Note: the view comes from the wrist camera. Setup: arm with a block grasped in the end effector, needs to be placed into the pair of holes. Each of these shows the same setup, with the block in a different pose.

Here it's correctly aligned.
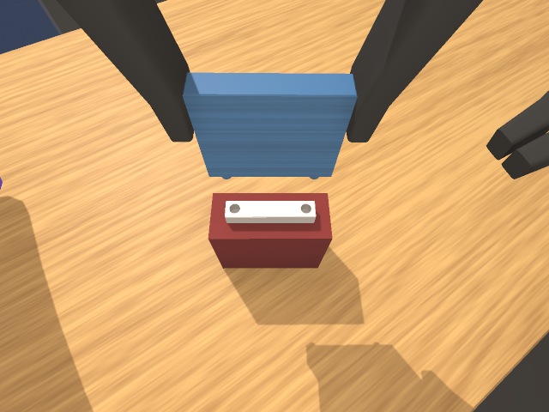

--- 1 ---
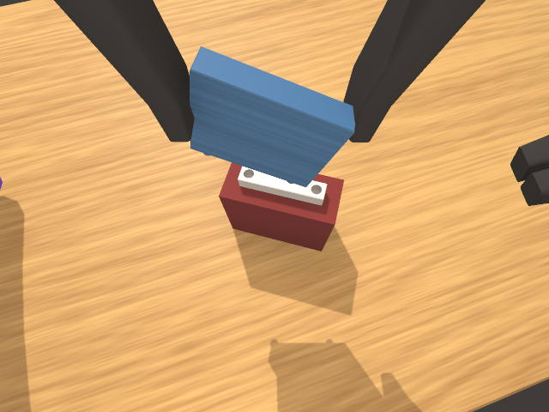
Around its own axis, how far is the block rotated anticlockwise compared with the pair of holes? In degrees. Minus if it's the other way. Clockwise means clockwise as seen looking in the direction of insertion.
2

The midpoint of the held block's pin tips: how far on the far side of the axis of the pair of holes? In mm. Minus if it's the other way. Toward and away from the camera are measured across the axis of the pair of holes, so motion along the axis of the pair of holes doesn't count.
-8.4

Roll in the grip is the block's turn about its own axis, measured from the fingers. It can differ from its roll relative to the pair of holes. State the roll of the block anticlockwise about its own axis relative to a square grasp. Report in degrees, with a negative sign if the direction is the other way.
-14

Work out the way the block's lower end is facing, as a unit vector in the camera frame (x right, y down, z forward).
[-0.26, 0.33, 0.91]

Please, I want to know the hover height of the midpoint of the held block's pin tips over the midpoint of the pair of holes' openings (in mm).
34.7 mm

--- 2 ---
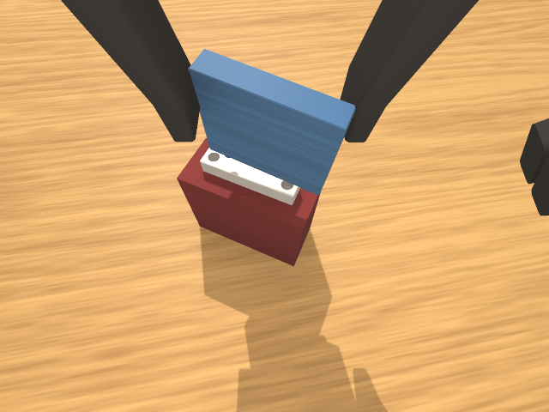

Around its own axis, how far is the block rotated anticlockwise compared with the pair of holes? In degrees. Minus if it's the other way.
-1

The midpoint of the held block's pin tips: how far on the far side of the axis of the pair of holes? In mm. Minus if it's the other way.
-5.5

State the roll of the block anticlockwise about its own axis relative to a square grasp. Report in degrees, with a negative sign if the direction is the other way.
-25

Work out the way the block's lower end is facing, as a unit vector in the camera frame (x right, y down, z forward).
[-0.04, 0.39, 0.92]

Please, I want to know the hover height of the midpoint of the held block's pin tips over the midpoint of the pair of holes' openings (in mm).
7.1 mm

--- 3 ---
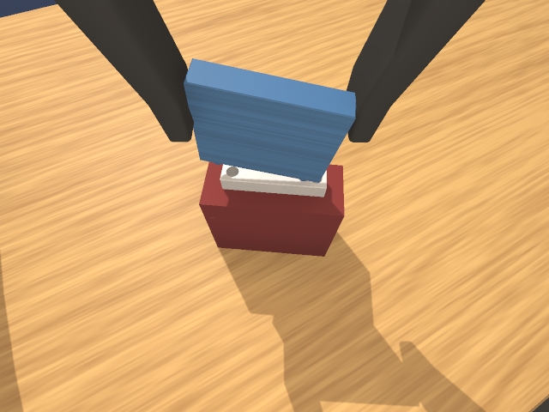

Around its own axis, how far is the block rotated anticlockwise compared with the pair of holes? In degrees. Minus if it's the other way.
-3

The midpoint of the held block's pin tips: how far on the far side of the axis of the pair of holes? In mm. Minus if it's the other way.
0.5

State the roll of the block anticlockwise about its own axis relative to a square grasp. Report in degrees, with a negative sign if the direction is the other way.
-9

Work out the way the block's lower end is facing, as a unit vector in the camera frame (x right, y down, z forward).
[-0.12, 0.37, 0.92]

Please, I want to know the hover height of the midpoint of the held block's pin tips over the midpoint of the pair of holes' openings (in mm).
4.7 mm

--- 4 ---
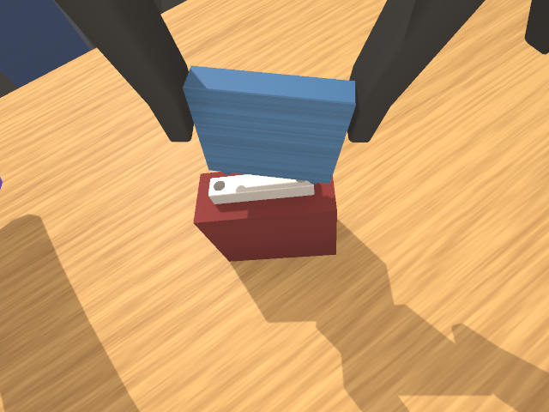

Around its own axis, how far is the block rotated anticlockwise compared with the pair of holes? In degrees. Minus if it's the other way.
-7

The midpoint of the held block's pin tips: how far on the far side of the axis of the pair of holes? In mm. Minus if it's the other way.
-2.1

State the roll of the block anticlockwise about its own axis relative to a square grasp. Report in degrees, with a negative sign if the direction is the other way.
-7

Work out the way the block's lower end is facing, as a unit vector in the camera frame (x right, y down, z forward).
[-0.01, 0.46, 0.89]

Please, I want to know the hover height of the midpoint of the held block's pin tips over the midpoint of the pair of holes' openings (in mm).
4.7 mm

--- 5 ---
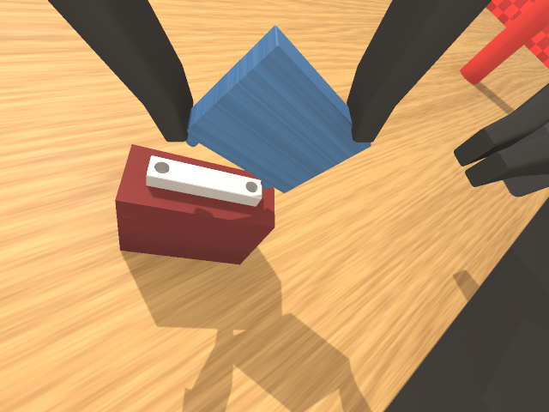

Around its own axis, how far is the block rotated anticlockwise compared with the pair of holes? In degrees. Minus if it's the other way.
1

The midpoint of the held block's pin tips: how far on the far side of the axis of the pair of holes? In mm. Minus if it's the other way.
2.1

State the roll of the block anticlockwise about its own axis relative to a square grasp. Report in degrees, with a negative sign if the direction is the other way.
3

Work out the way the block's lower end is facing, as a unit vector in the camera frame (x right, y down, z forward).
[-0.74, 0.38, 0.56]

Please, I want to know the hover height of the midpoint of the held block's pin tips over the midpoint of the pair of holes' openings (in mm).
13.0 mm

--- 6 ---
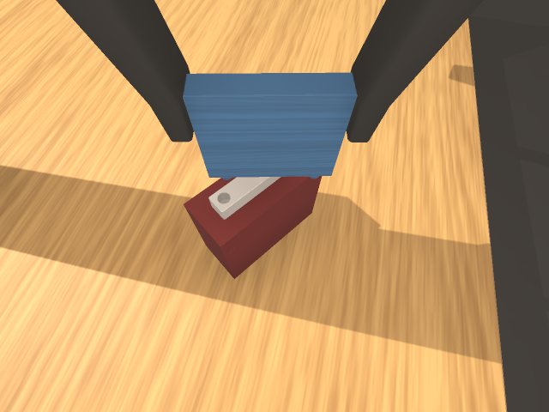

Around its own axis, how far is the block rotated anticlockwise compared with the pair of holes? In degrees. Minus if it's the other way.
-41

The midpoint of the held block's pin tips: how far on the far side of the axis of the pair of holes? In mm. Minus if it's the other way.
-5.4

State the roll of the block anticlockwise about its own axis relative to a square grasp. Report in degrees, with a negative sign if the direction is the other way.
1

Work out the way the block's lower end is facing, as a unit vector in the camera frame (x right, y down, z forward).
[-0.01, 0.46, 0.89]

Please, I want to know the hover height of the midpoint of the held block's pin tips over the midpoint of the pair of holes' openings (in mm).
6.4 mm

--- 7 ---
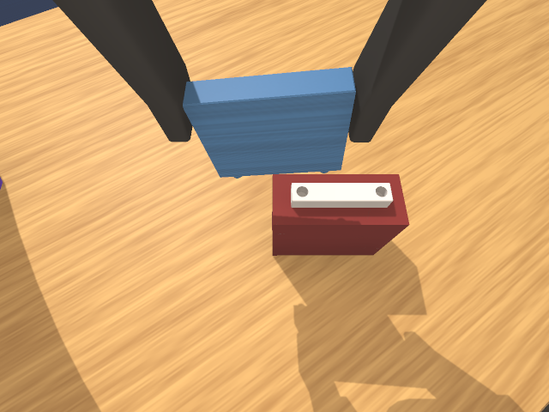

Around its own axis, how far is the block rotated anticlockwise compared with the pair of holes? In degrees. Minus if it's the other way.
0

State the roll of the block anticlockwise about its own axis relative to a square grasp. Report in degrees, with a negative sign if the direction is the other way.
0

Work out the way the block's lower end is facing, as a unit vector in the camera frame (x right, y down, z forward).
[0.10, 0.41, 0.91]

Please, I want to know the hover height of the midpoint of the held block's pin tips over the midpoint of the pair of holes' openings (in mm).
15.4 mm
